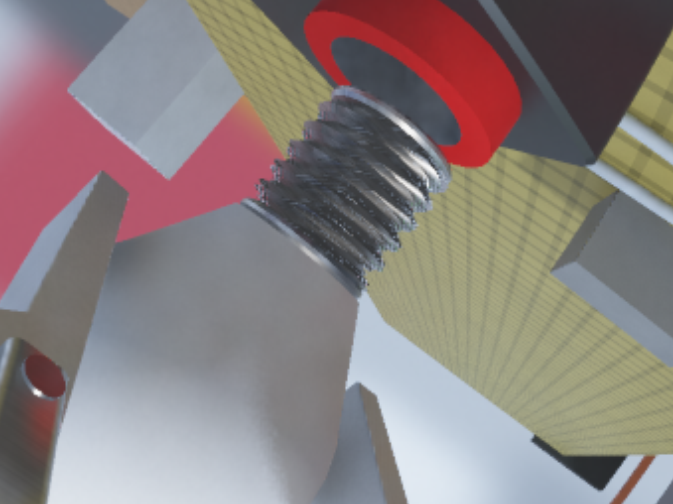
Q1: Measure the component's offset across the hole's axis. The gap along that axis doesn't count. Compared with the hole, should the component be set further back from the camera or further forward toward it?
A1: Further forward

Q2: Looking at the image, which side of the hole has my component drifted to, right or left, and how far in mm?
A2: Right, 4.1 mm

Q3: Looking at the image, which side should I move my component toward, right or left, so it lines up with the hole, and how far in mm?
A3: Left, 4.1 mm
